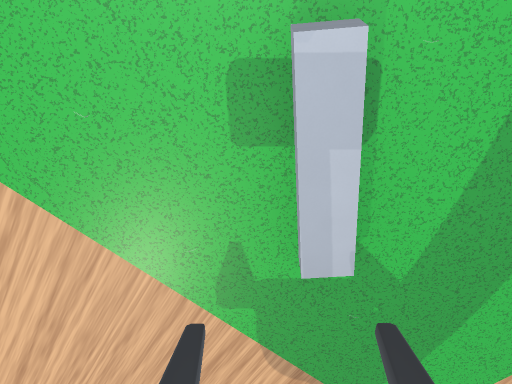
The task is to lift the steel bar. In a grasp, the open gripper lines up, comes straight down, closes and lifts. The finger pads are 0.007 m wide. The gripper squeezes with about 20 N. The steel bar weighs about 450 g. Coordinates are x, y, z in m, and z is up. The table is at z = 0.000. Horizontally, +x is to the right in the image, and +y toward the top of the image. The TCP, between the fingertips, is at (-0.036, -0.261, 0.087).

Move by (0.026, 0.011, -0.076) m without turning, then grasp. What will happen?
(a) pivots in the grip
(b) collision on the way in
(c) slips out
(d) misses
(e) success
e

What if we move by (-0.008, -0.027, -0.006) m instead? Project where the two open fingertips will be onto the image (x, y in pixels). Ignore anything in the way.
(190, 365) and (339, 365)

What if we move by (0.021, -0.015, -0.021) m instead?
(267, 311) and (411, 310)

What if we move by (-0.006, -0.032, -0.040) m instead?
(206, 304) and (330, 303)

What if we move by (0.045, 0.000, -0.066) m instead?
(317, 214) and (437, 214)

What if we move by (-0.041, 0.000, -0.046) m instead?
(120, 241) and (252, 240)

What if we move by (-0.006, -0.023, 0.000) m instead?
(191, 372) and (347, 372)

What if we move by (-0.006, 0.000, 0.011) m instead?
(181, 357) and (364, 357)
